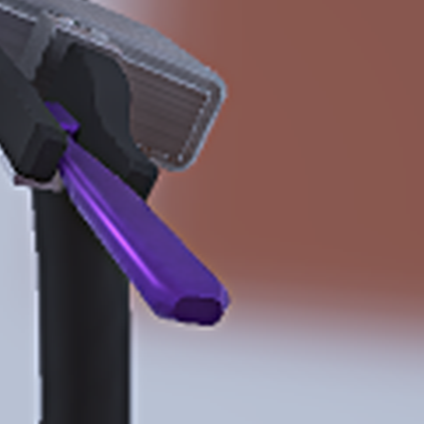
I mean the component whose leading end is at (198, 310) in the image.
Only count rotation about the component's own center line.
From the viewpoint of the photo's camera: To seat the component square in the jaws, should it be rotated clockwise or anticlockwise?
clockwise

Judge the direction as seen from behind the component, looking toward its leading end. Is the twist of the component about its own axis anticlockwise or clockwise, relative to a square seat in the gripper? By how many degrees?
clockwise, 13 deg

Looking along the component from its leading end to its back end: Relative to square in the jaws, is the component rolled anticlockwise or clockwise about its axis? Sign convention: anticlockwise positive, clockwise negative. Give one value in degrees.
13
